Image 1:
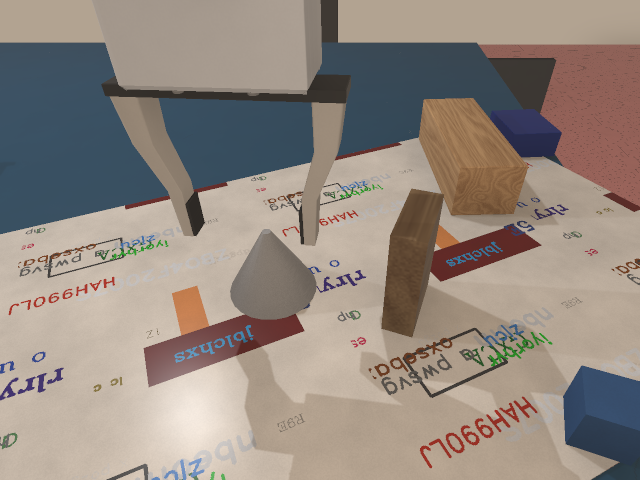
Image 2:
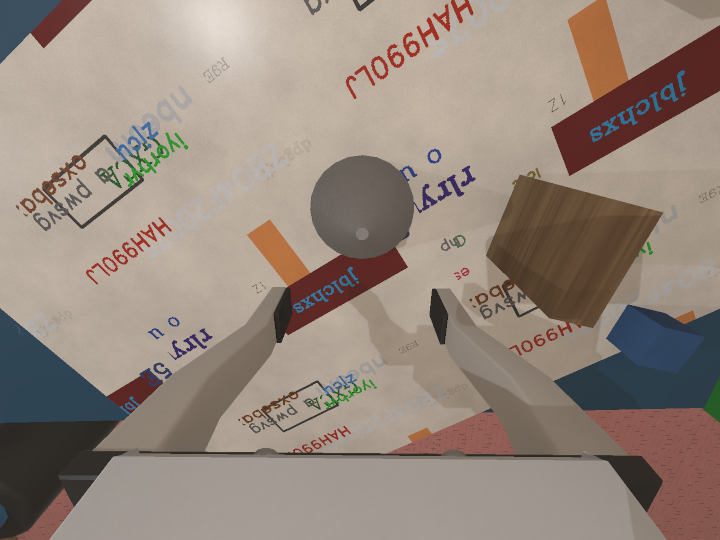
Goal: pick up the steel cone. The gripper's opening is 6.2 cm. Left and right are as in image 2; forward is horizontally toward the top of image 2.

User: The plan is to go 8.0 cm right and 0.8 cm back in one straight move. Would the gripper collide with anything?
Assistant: Yes.
